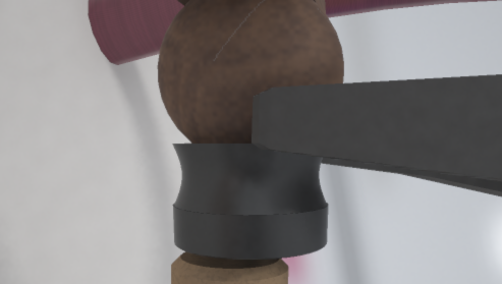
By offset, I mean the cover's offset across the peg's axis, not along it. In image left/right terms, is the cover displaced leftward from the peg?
No

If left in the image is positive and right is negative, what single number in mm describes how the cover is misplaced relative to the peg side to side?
-4 mm
